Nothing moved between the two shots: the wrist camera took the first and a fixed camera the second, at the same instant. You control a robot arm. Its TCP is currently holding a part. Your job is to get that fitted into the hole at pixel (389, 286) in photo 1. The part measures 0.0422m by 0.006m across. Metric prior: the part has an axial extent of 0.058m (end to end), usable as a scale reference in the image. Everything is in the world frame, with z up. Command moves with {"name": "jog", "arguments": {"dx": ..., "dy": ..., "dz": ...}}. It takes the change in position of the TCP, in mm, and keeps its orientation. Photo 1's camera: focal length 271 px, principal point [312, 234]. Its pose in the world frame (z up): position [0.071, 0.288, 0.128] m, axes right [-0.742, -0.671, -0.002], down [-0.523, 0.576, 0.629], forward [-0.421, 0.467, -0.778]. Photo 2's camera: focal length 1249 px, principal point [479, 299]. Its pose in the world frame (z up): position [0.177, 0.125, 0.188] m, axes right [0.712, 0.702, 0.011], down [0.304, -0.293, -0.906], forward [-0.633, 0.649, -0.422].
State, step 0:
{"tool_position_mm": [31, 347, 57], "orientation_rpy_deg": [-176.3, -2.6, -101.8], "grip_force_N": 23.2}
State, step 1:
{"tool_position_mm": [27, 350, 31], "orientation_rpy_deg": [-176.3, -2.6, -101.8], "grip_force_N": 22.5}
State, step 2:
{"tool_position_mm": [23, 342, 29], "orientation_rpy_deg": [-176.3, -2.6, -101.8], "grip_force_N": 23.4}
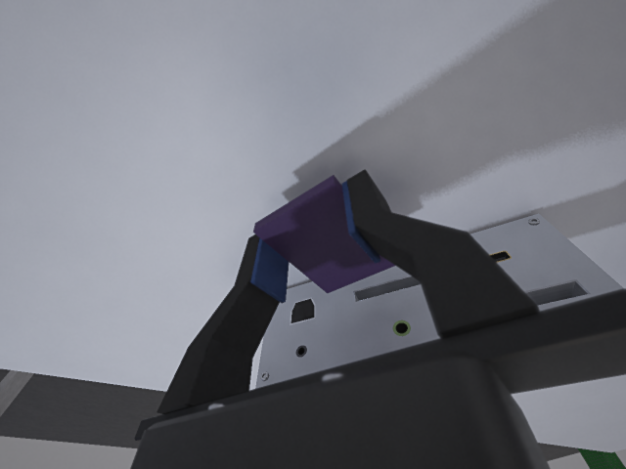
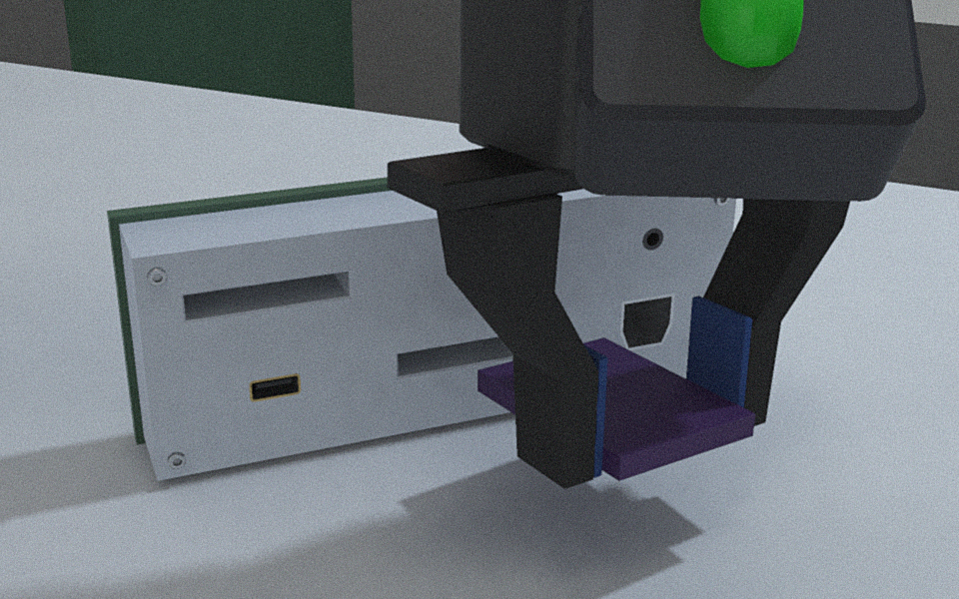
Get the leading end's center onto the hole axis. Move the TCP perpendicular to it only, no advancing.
{"name": "jog", "arguments": {"dx": -5, "dy": -11, "dz": -6}}
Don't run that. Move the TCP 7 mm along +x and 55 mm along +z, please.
{"name": "jog", "arguments": {"dx": 7, "dy": 0, "dz": 55}}
